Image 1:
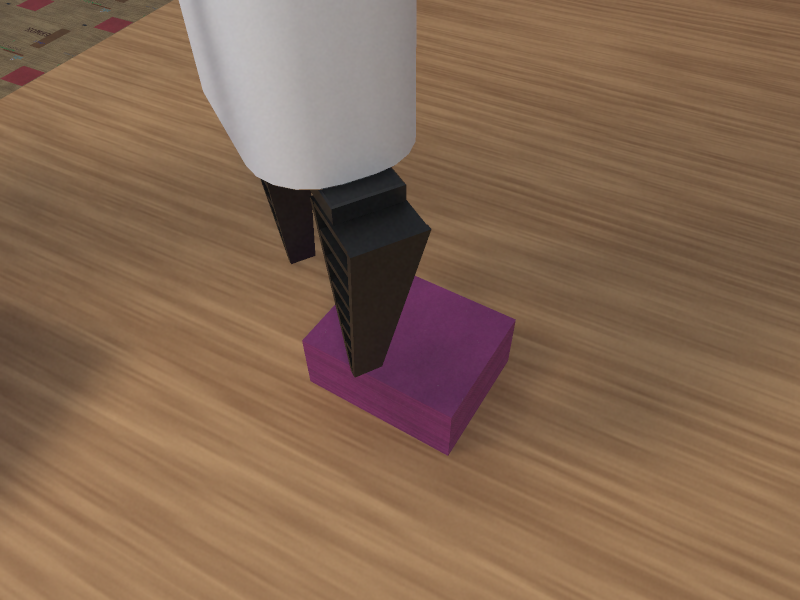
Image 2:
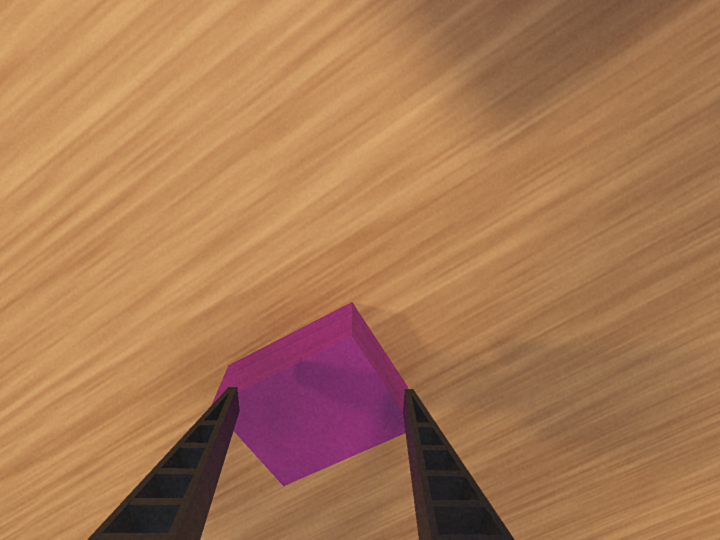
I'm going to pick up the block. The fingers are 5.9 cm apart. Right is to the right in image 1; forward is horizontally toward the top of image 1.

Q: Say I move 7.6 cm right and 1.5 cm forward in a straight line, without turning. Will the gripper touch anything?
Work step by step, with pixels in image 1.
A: Path of the gripper's tip: [331, 308] to [529, 277]
Height above the table: 5.3 cm to 5.3 cm
Nothing is in the way.
Answer: No.
